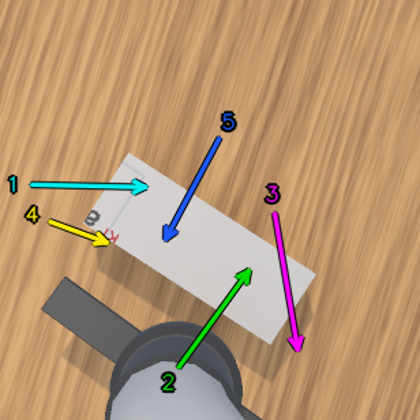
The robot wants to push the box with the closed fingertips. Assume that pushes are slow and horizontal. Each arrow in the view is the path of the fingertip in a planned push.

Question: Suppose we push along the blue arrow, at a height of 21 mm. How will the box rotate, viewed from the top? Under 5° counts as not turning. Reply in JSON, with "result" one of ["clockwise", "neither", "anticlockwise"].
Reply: {"result": "anticlockwise"}
